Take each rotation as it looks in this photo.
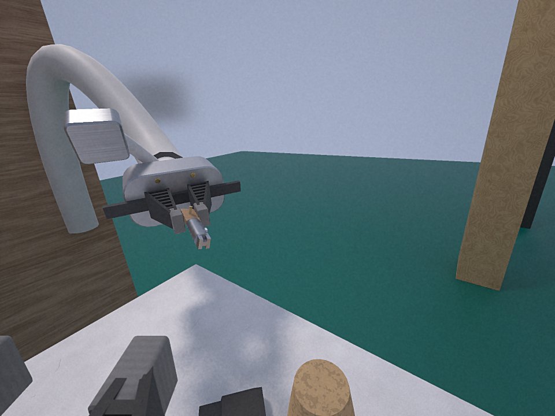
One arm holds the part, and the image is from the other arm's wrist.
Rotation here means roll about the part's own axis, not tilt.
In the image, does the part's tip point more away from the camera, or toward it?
toward
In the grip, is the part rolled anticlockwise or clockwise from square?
clockwise
